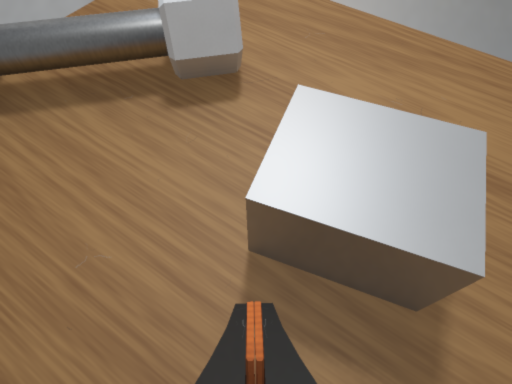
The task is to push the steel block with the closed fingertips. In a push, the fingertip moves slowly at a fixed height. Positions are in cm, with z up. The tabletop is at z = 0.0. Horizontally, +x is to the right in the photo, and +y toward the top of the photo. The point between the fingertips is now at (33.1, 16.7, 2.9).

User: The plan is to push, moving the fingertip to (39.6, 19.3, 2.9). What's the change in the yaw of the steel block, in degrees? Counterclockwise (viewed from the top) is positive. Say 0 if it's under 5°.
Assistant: 27
